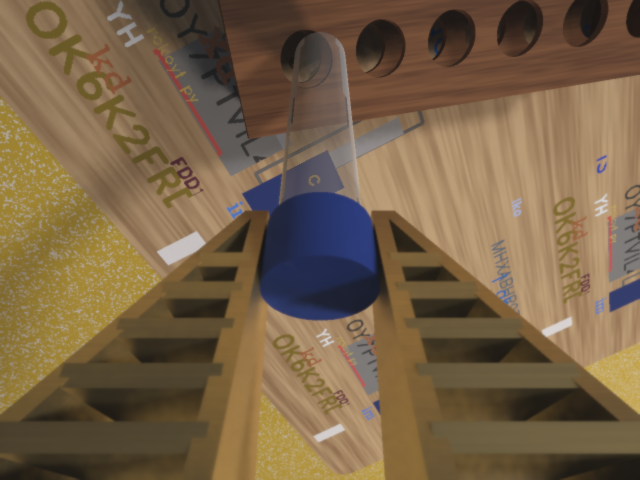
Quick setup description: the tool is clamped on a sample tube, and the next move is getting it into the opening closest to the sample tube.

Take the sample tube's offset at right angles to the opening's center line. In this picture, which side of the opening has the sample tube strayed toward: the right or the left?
It has strayed toward the right.
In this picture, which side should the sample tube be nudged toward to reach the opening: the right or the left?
It should be nudged toward the left.
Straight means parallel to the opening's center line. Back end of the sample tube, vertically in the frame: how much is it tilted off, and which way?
21.3°, down
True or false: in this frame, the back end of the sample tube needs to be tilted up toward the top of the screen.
True
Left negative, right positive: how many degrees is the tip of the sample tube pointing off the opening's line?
9.6°
